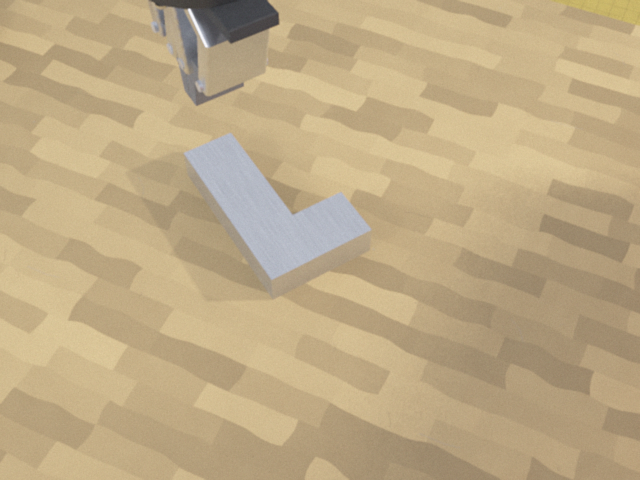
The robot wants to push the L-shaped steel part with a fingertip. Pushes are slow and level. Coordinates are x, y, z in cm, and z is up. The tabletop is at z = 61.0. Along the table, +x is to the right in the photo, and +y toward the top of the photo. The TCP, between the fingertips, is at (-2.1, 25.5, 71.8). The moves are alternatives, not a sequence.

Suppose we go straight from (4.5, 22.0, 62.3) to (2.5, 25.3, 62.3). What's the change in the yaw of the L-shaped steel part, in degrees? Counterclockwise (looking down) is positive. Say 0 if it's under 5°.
6

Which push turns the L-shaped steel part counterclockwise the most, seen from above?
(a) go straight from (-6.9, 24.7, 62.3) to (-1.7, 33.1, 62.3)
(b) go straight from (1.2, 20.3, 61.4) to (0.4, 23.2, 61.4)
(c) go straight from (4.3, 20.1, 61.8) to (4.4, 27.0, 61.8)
(c)

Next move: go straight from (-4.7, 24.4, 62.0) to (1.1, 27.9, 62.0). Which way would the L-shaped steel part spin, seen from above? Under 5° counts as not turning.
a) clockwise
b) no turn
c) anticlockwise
a
